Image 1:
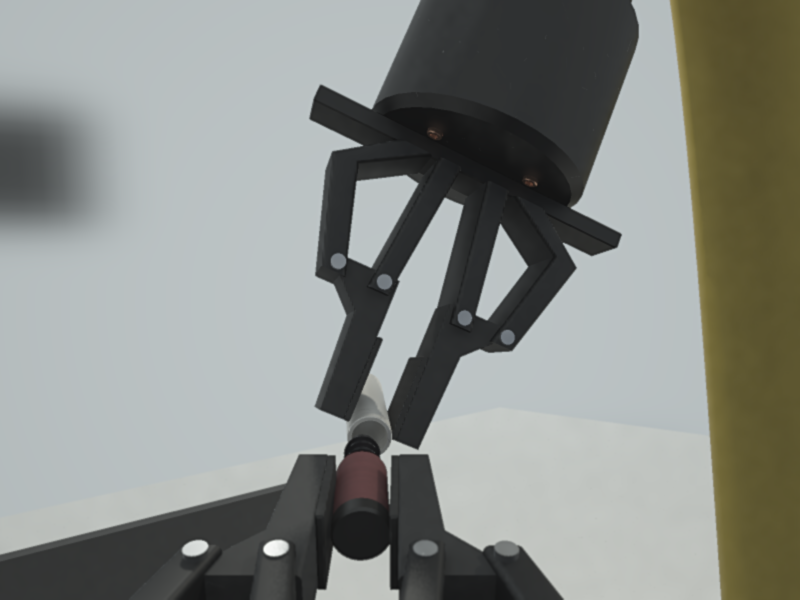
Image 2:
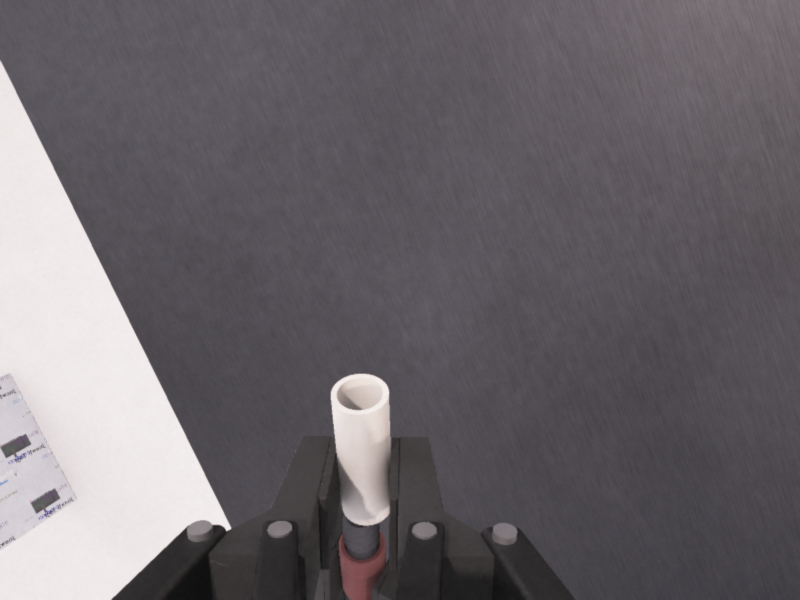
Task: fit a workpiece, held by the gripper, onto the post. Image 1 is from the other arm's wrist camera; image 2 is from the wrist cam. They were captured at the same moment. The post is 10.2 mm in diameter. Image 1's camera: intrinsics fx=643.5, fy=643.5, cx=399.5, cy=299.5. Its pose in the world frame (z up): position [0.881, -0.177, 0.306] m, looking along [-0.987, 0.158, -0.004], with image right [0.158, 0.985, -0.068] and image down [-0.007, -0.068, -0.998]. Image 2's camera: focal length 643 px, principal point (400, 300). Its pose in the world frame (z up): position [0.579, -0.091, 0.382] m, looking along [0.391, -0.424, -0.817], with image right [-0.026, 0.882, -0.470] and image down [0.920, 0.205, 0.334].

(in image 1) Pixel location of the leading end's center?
(369, 437)

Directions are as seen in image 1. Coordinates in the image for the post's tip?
(362, 447)

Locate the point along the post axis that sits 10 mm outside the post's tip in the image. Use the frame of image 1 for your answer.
(362, 430)

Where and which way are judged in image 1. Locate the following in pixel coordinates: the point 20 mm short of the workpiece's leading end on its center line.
(366, 411)

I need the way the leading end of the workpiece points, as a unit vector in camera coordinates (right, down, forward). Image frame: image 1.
[0.10, 0.21, -0.97]

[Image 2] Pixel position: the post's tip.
(360, 514)

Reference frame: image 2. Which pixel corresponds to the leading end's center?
(367, 504)

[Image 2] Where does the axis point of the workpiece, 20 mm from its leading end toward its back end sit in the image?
(363, 453)

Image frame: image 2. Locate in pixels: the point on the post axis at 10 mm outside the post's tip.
(359, 492)

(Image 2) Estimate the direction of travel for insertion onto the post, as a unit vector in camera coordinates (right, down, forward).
[-0.01, 0.77, 0.64]

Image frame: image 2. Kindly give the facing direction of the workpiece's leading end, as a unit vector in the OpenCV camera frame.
[0.01, 0.81, 0.58]

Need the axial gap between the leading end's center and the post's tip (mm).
6.0

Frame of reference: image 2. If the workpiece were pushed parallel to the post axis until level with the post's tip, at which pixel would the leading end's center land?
(367, 517)

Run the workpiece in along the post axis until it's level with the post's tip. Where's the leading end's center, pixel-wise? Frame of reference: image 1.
(369, 447)

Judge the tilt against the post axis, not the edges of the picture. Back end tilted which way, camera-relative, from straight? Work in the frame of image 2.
Away from the camera.

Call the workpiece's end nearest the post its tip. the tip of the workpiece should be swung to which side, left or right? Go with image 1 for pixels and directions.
left

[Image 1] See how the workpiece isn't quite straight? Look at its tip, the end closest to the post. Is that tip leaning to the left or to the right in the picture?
Right
